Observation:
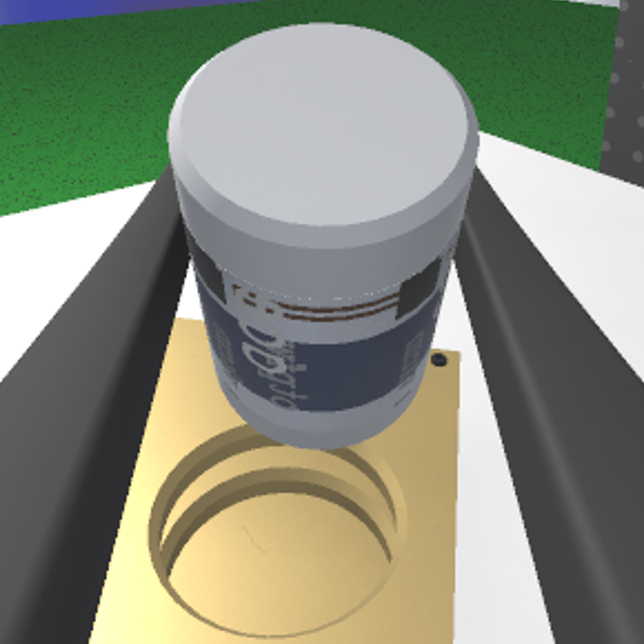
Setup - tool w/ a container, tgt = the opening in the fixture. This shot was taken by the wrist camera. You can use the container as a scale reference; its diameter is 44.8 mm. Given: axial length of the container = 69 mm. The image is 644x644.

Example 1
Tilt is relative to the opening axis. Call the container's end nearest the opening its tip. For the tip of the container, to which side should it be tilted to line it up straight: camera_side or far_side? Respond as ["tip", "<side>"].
["tip", "camera_side"]
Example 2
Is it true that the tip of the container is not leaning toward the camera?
Yes
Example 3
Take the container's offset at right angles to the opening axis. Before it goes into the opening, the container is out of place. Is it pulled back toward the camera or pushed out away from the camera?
Pushed out
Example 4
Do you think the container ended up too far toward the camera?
No
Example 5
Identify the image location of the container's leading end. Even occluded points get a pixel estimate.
[320, 343]
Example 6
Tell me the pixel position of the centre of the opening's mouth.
[278, 509]
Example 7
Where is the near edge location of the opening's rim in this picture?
[276, 626]
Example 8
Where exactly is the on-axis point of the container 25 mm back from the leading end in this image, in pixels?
[321, 278]
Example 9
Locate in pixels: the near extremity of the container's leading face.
[323, 442]
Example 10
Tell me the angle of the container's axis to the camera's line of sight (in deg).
27 degrees
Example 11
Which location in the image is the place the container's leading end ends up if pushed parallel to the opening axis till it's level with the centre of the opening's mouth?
[320, 446]
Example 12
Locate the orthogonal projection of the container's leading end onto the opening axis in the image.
[276, 397]
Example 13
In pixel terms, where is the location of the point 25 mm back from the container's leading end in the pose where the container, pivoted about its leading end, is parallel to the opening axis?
[319, 236]
